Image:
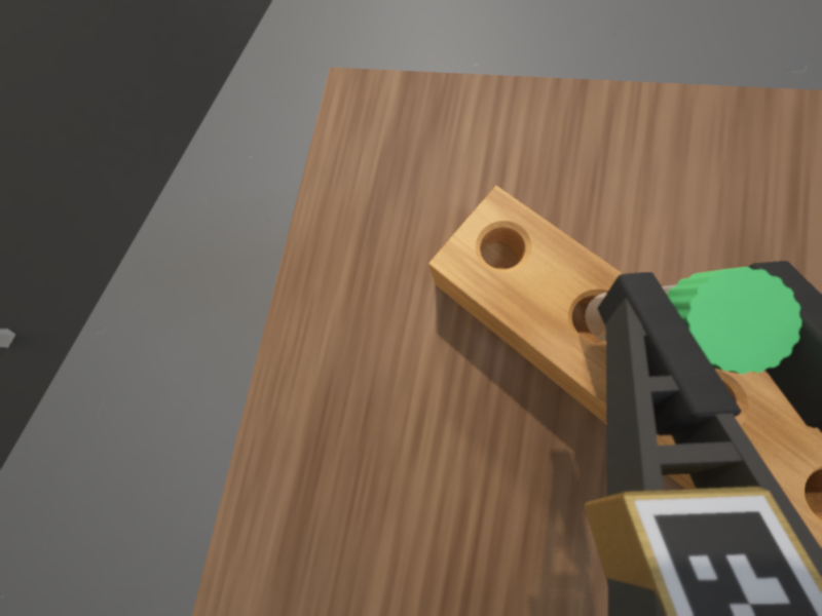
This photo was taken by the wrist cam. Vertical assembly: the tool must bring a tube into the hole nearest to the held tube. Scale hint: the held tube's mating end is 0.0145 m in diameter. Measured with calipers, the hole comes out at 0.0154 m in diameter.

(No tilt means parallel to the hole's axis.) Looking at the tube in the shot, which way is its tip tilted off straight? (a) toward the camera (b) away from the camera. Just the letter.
a
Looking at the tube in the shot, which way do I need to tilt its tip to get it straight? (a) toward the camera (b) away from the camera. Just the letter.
b
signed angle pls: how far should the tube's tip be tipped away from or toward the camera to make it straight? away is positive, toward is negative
+2°
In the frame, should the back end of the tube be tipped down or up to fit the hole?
up
